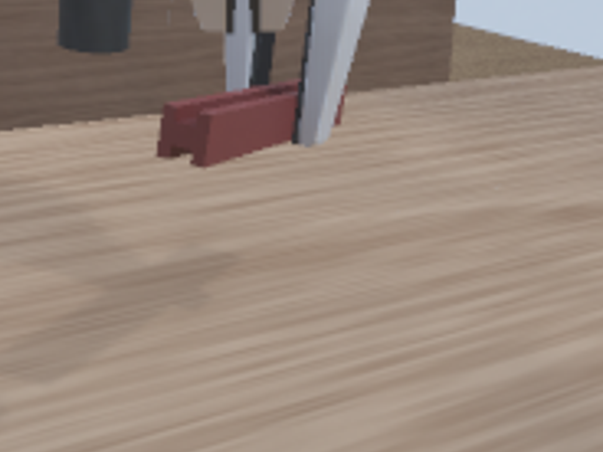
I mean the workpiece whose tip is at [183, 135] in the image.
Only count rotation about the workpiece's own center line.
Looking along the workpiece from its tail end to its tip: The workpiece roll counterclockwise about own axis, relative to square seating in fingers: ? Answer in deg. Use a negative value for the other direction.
2

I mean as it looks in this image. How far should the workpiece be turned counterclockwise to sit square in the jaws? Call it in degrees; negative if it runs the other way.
2
